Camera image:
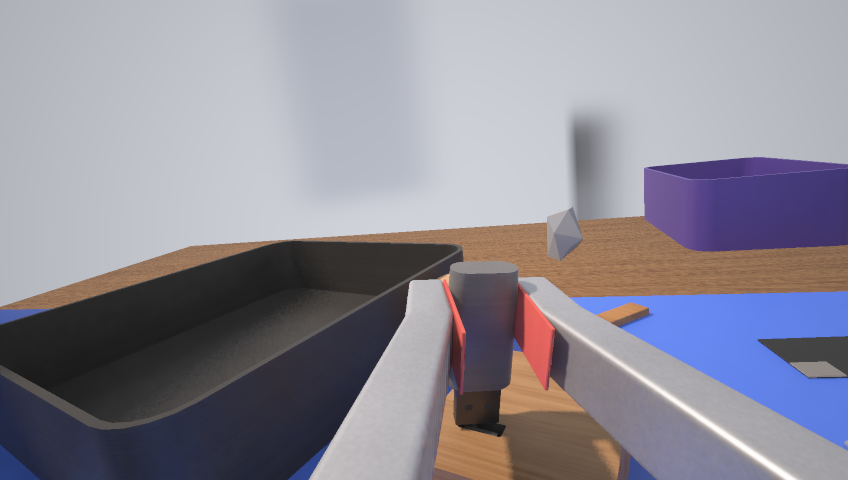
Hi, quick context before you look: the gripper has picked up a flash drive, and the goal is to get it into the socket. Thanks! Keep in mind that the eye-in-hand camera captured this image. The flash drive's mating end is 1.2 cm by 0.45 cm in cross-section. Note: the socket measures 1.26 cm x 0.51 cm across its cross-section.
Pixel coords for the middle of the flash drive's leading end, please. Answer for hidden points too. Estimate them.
(475, 418)
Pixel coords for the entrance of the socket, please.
(481, 426)
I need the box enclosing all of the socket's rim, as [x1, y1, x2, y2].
[456, 415, 506, 437]
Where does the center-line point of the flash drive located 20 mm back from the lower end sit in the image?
(479, 355)
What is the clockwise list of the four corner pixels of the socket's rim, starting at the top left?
(464, 415), (506, 425), (500, 437), (456, 426)
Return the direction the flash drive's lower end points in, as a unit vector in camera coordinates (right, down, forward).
[-0.01, 0.96, 0.29]
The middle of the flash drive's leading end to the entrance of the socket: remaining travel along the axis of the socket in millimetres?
1.0 mm
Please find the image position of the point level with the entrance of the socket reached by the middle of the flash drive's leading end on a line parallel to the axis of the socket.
(476, 422)
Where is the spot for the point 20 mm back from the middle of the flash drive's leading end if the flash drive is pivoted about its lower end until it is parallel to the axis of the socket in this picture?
(469, 352)
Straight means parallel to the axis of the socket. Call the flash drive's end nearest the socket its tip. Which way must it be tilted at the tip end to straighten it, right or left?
right
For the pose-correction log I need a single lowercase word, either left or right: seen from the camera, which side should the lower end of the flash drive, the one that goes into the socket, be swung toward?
right
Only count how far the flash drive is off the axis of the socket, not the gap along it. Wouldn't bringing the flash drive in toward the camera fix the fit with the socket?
Yes
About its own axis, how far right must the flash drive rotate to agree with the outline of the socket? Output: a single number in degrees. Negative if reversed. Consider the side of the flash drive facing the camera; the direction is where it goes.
-35
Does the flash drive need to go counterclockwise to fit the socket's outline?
No
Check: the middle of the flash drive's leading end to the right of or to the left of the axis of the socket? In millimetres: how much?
1.4 mm left
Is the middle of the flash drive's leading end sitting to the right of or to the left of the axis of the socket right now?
left
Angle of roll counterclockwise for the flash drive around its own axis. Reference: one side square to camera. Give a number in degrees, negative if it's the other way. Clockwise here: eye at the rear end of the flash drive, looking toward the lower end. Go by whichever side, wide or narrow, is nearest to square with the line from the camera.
14
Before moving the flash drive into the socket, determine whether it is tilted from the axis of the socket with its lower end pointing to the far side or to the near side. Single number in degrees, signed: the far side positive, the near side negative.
4
